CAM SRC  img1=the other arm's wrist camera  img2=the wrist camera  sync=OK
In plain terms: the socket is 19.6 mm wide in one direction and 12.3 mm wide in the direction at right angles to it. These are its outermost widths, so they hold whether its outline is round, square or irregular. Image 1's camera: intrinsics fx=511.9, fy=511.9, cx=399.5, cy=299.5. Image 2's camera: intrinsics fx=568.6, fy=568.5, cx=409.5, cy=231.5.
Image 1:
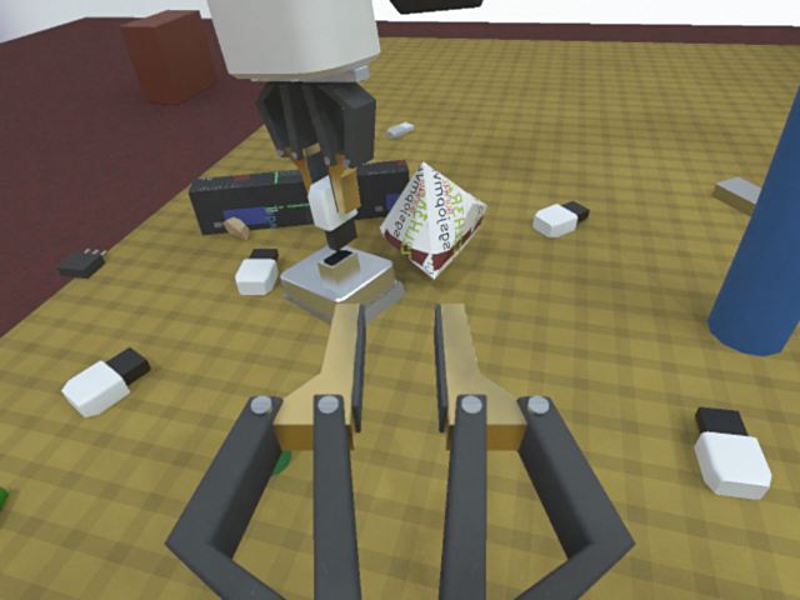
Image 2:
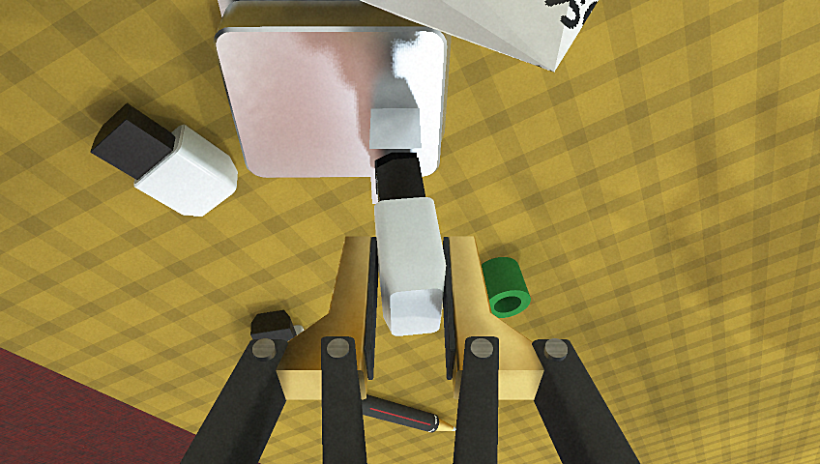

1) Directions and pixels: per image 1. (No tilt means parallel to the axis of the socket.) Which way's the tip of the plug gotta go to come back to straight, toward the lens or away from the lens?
Toward

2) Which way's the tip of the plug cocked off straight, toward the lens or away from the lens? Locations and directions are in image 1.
Away

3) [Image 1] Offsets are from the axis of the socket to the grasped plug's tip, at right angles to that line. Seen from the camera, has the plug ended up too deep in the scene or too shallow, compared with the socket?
Too deep

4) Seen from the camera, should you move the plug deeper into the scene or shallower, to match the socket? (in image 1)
Shallower

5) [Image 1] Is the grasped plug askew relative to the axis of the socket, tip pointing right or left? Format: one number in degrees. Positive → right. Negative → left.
-0.9

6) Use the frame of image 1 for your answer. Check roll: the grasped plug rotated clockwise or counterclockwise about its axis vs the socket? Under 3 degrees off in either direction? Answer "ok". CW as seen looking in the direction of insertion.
ok
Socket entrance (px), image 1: (337, 257)
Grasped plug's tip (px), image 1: (341, 242)
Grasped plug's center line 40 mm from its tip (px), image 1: (329, 186)
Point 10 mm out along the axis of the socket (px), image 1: (333, 243)
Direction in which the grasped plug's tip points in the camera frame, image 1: [0.10, 0.76, 0.65]
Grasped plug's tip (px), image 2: (397, 183)
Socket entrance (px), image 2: (395, 177)
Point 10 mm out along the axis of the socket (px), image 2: (395, 200)
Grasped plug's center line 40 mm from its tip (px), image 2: (414, 301)
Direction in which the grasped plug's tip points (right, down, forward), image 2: [-0.11, -0.77, 0.63]
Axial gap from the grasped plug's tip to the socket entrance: 8.5 mm
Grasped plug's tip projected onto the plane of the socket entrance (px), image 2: (397, 163)
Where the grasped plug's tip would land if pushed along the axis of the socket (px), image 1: (343, 253)
